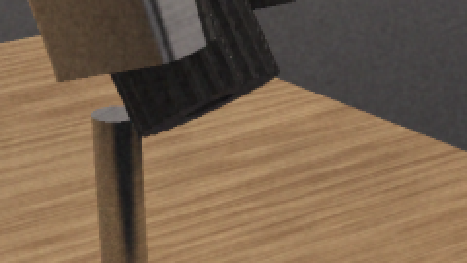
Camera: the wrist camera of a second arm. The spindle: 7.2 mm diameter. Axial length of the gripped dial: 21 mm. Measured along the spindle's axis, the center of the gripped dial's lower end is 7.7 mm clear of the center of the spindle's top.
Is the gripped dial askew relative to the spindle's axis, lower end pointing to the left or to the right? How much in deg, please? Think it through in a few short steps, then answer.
Lower end at (209, 105)
10 mm back along its center line: (178, 36)
If it were straight, that would be at (207, 31)
The difference has a component of 28.8 px to the left
At about 7.62 px/mm, that's 28.8 / 7.62 = 3.8 mm
Its top leans asin(3.8 / 10) = 22° that way, so its lower end points to the right
Final answer: Right, 22°
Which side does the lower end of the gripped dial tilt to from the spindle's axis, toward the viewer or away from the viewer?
Toward
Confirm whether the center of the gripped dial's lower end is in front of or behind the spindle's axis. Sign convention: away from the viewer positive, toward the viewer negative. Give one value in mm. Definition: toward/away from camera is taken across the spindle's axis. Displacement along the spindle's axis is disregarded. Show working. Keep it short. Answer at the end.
Lower end at (209, 105), spindle at (115, 113)
Gap along the axis ≈ 7.7 mm
Pushed straight on, it lands at (211, 160)
Its miss has a component of 50.0 px toward the viewer
Scale that way ≈ 2.34 px/mm
Offset = 50.0 / 2.34 = 21.4 mm
Final answer: -21.4
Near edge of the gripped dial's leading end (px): (199, 102)
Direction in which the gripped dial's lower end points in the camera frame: [0.42, 0.91, 0.07]
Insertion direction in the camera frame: [0.01, 0.89, 0.46]
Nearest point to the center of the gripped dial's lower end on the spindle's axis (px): (112, 62)
